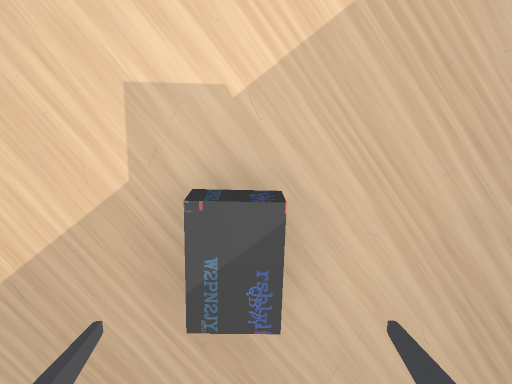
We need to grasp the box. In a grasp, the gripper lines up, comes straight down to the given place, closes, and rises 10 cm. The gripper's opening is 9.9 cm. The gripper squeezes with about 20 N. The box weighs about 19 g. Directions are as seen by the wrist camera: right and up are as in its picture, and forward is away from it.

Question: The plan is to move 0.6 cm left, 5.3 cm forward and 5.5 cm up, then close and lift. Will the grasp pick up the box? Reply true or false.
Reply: false

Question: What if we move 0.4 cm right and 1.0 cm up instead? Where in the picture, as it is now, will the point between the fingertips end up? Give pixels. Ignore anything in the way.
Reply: [258, 296]

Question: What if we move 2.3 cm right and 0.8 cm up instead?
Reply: [312, 303]

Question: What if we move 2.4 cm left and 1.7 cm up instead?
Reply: [178, 277]

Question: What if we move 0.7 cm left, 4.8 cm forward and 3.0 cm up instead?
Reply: [235, 225]

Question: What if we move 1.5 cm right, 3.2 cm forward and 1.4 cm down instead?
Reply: [282, 330]

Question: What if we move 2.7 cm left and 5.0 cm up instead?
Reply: [168, 181]

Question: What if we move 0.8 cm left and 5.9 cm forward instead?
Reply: [233, 282]
